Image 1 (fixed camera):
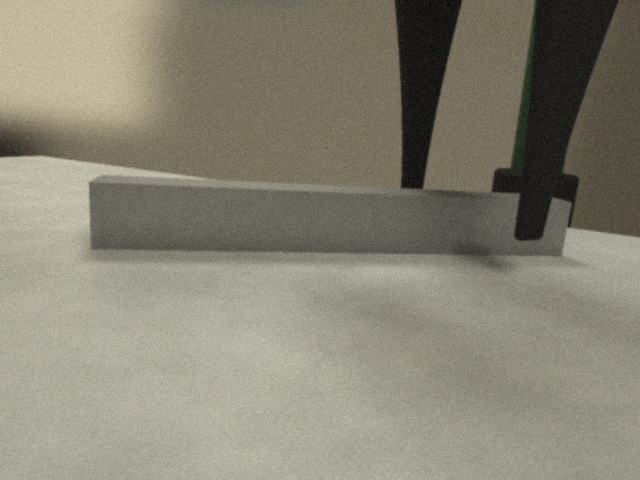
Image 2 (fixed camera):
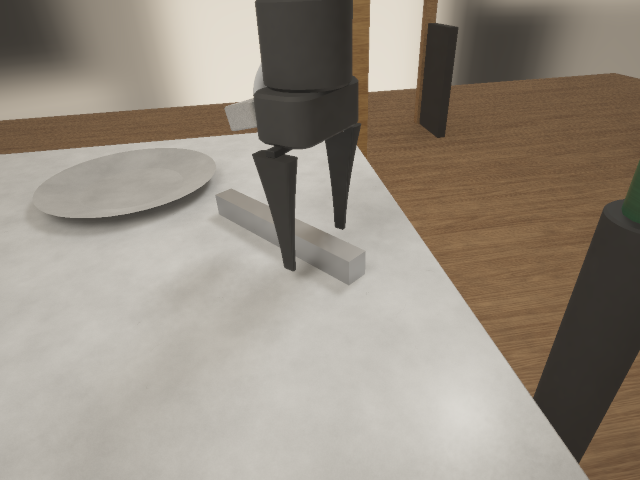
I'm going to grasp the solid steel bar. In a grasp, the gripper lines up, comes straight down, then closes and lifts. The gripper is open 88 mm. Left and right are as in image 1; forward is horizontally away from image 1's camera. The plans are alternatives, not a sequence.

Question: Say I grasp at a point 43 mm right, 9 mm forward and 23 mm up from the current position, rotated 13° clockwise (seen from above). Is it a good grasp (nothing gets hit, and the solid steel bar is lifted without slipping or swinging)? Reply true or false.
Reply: false

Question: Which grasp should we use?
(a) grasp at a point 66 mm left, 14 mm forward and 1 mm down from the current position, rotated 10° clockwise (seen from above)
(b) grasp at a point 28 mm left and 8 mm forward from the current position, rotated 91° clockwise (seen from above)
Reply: (a)

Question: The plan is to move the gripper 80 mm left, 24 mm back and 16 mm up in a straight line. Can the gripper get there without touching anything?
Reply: Yes.

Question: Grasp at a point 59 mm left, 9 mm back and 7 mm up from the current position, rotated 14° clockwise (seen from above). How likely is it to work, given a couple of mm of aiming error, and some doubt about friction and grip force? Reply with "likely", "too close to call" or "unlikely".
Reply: too close to call

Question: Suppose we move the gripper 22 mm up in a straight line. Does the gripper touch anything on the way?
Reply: No.

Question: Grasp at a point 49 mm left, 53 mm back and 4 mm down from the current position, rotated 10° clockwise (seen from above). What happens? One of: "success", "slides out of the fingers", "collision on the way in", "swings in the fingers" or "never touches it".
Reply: collision on the way in

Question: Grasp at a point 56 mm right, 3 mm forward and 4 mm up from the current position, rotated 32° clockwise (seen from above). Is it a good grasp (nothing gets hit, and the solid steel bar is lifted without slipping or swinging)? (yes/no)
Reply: no

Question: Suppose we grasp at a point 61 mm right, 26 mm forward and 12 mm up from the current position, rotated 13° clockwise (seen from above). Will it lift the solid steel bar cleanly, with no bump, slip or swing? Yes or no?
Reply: No
